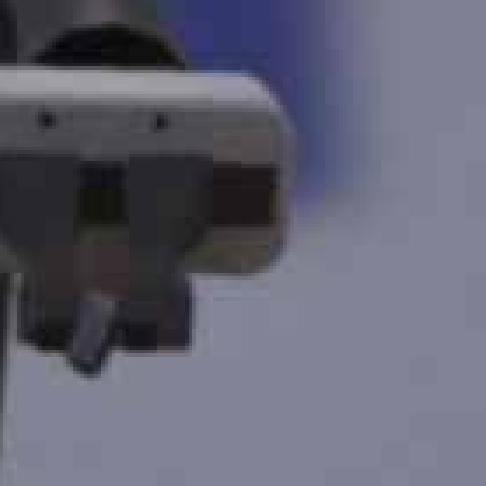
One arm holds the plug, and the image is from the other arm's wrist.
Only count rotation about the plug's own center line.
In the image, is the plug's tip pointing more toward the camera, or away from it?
Toward
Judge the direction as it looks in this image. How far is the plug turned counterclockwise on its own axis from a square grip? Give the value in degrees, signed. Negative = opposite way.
-23
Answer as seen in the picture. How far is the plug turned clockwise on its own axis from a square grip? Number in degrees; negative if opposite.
23
